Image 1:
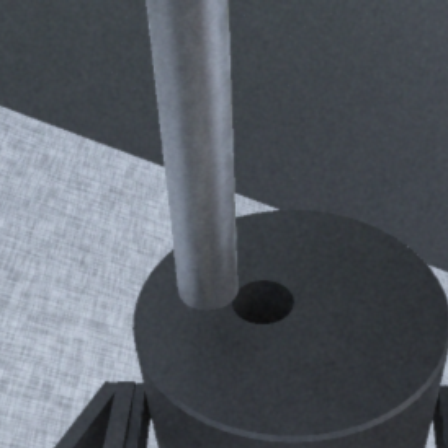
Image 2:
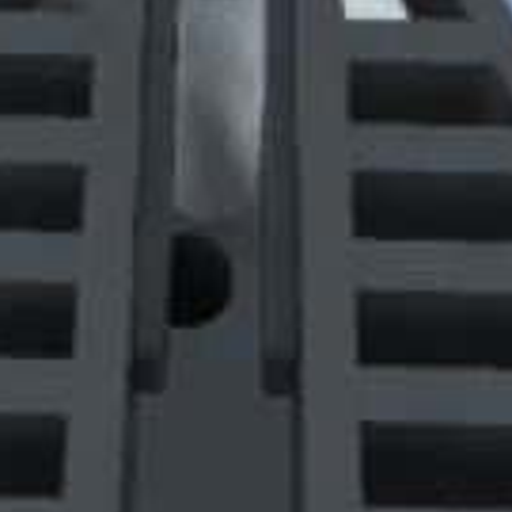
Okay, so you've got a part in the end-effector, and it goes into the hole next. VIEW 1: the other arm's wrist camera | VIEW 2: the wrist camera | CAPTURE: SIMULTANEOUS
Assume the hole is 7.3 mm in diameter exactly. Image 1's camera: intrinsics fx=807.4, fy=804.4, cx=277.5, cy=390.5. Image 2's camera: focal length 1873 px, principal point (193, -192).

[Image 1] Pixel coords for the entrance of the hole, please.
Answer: (263, 301)

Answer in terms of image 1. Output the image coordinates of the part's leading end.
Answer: (208, 293)

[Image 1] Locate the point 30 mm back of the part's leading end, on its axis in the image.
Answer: (189, 33)

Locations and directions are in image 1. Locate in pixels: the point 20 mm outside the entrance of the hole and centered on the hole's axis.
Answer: (258, 158)

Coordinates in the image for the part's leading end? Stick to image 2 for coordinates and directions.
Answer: (210, 180)

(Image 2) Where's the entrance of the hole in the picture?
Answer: (184, 279)

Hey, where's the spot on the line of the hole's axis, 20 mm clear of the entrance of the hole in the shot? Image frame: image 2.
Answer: (181, 166)

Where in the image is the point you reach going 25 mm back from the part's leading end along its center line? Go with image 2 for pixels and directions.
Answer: (215, 30)

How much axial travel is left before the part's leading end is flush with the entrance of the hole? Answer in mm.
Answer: 3.6 mm

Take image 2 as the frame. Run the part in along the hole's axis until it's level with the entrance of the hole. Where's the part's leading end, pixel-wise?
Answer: (210, 200)

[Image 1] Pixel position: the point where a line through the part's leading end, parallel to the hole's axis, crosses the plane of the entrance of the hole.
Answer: (210, 315)

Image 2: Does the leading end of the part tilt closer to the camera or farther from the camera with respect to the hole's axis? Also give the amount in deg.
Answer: Farther, 2°

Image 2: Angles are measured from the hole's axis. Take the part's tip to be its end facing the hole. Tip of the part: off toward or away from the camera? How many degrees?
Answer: Away, 2°

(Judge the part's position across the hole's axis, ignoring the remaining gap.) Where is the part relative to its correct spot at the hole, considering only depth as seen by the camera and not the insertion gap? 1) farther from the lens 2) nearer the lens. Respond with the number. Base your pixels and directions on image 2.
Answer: 1

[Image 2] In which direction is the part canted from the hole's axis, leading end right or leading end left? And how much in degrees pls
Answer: 0°
